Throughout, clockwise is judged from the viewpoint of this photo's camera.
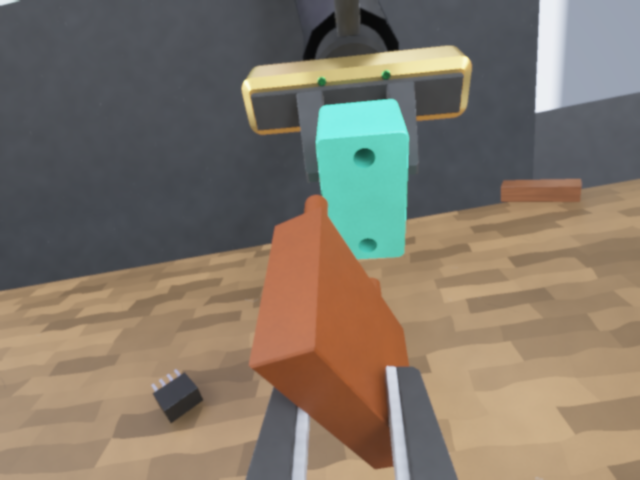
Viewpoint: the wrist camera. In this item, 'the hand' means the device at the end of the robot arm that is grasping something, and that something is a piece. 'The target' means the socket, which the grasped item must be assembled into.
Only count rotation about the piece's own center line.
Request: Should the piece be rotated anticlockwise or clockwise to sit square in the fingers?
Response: Clockwise

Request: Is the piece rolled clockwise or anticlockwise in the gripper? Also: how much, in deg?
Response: Anticlockwise, 25°

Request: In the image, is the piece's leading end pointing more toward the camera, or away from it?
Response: Away
